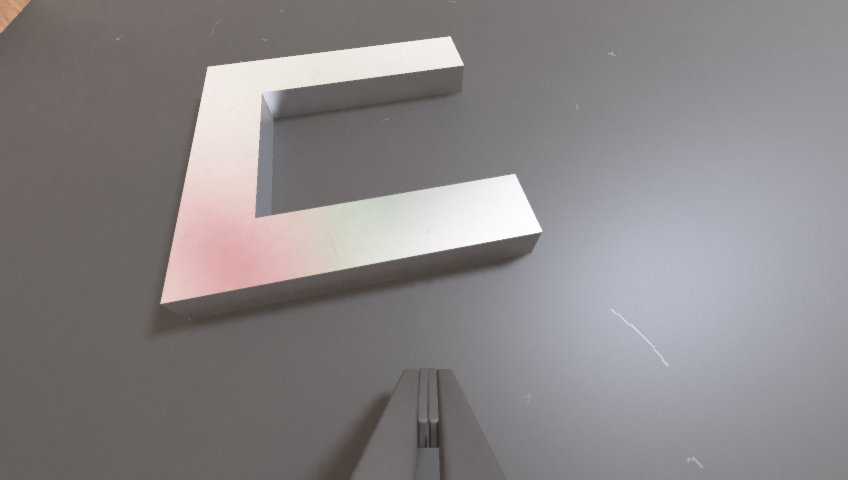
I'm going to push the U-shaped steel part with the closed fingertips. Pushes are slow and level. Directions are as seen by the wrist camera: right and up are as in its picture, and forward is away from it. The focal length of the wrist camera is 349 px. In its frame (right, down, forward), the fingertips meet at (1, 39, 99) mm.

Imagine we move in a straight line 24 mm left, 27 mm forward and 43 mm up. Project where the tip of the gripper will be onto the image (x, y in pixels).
(359, 228)

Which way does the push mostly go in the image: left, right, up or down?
up

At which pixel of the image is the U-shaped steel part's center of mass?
(322, 151)

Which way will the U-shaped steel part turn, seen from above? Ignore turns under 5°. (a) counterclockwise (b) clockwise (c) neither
c

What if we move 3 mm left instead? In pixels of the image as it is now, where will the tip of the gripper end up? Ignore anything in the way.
(418, 378)

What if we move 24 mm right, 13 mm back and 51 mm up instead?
(527, 193)

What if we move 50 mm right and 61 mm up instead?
(604, 161)
